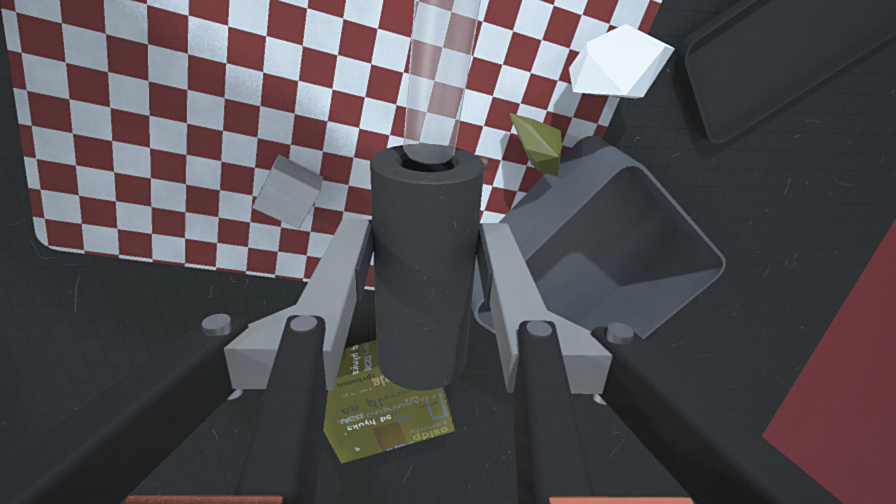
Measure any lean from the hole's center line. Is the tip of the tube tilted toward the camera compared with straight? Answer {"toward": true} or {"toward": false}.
{"toward": false}

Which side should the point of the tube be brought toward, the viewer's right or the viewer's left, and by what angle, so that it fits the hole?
The viewer's right, 5°

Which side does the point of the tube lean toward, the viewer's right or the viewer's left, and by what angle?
The viewer's left, 5°

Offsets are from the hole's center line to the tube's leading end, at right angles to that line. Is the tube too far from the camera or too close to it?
Too far from the camera, by 2.1 mm.
